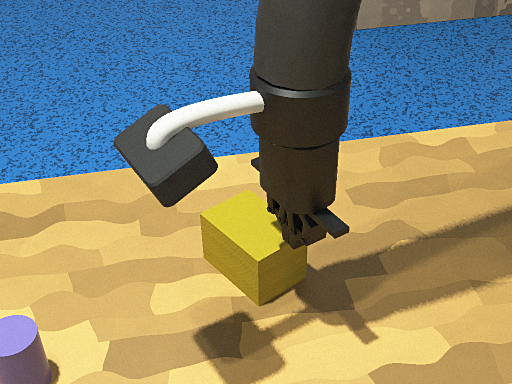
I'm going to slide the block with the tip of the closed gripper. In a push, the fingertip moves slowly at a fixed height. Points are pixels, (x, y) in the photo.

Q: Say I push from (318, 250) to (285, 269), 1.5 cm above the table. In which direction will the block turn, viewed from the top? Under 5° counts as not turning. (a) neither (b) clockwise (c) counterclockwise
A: b
